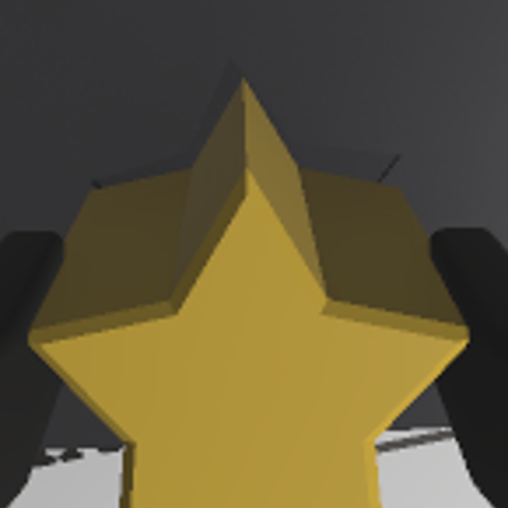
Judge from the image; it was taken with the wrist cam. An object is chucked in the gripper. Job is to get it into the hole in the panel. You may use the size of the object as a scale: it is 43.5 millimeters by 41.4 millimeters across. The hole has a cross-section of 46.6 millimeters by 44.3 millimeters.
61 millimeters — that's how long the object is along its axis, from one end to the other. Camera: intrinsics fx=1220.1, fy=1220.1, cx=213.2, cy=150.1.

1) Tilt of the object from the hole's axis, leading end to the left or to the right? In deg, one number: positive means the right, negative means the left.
-4

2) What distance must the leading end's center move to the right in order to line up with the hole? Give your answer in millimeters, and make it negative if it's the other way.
-0.1

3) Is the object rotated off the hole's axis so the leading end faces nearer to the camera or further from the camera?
further

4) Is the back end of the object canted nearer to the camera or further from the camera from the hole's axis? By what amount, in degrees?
nearer, 4°

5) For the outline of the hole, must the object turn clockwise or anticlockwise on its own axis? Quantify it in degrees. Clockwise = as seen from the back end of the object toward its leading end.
anticlockwise, 5°
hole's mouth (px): (248, 217)
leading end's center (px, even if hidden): (245, 235)
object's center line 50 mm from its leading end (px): (248, 364)
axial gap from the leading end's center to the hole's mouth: 8.6 mm
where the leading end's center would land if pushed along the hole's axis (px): (249, 217)
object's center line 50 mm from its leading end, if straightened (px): (209, 386)
